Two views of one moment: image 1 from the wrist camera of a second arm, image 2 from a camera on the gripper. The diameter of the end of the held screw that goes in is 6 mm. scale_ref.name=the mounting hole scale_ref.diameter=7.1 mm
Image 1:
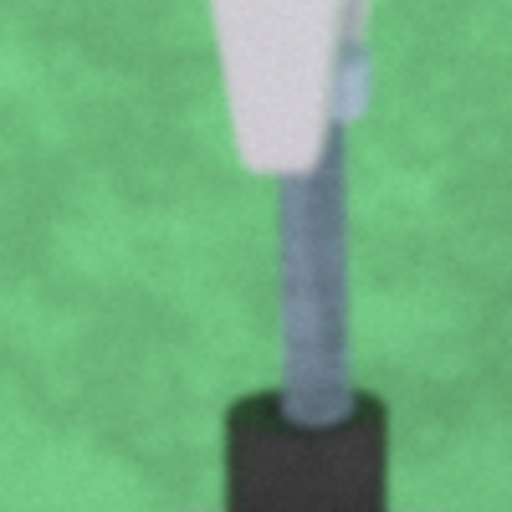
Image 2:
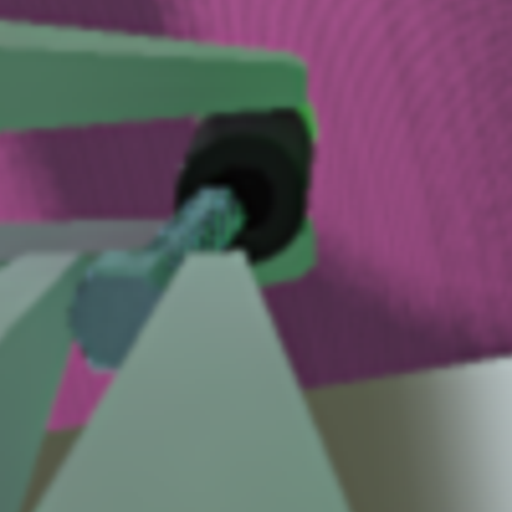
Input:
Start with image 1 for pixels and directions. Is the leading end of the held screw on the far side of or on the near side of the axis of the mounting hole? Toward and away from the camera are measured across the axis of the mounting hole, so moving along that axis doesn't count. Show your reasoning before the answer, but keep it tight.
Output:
Image 1: tip at (317, 407), mounting hole at (307, 405)
Image 2: tip at (215, 214), mounting hole at (241, 200)
Let g be the gap along the axis, d the offset away from image 1's camera, and s the offset to the right in image 1
s ≈ 0.9 mm
In image 1 it looks -0.2 mm out along the axis: 0.96 g + 0.29 d = -0.2
In image 2 it looks -2.2 mm across the axis (right is positive): 0.92 d + 0.39 s = -2.2
Solving: g = 0.6 mm, d = -2.8 mm
Answer: near side

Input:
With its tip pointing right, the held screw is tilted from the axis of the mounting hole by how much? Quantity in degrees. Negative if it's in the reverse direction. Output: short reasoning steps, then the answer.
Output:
Tip at (317, 407)
20 mm back along its center line: (312, 189)
If it were straight, that would be at (317, 177)
The difference has a component of 5.0 px left
At about 11.91 px/mm, that's 5.0 / 11.91 = 0.4 mm
Its tail end leans asin(0.4 / 20) = 1° that way, so its tip points right
Answer: 1

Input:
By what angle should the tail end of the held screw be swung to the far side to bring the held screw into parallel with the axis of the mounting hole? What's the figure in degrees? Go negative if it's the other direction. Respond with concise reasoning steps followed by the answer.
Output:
If it were straight, the held screw would be seen about 73° from end-on
It's seen about 62° from end-on
Its tail end leans 73 - 62 = 11° to the near side, so its tip points to the far side
Answer: 11

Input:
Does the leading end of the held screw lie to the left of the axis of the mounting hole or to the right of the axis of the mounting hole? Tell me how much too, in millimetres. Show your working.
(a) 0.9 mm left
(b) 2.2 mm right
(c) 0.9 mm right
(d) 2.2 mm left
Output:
Tip at (317, 407), mounting hole at (307, 405)
Gap along the axis ≈ 0.7 mm
Pushed straight in, it lands at (317, 415)
Its miss has a component of 10.3 px right
Scale that way ≈ 11.6 px/mm
Offset = 10.3 / 11.6 = 0.9 mm
Answer: c

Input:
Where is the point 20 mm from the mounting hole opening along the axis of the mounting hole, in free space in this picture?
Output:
(306, 179)

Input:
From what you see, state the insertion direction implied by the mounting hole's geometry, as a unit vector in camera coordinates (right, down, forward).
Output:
[0.00, 1.00, 0.05]

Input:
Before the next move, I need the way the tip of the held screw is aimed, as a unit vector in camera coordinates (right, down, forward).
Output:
[-0.01, 0.97, 0.24]

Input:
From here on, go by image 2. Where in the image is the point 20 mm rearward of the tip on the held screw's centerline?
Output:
(159, 276)

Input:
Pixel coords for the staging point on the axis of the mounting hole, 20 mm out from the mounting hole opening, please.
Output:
(227, 259)

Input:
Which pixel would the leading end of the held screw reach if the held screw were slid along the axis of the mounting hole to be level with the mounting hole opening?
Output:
(216, 212)

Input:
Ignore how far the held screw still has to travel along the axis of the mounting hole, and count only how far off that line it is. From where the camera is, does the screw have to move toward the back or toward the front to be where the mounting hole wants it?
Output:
front

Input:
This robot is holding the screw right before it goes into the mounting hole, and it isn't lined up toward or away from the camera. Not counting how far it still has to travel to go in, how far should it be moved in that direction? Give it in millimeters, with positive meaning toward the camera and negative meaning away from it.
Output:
+2.0 mm
